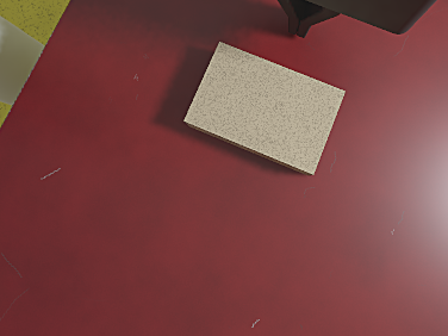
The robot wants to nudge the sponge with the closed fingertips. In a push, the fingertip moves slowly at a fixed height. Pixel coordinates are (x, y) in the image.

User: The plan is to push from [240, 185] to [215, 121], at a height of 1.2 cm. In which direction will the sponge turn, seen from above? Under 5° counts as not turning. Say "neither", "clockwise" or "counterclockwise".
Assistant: clockwise

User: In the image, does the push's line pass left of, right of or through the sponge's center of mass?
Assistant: Left of it

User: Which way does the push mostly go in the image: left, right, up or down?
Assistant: up
